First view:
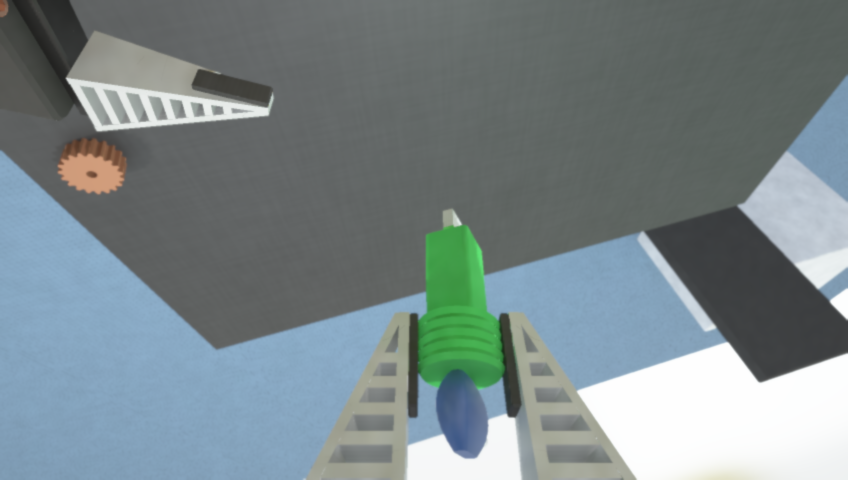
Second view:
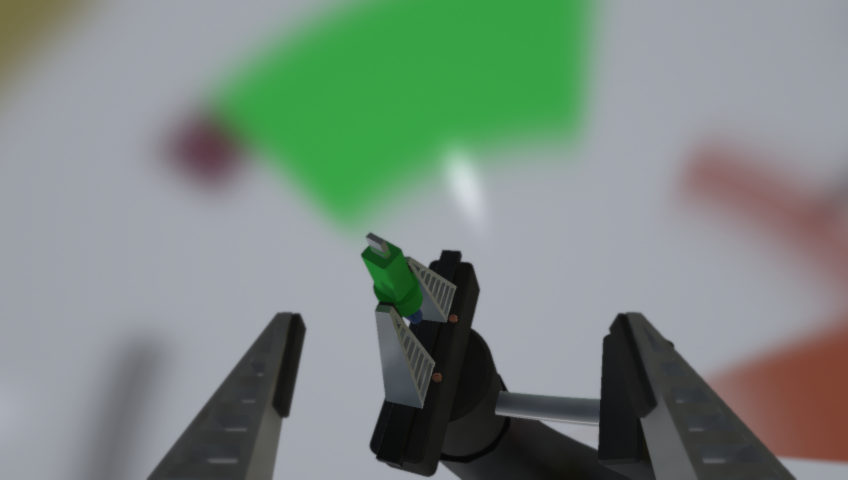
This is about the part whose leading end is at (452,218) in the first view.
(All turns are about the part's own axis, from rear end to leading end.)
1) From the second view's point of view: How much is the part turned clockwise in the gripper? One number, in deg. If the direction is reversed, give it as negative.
23
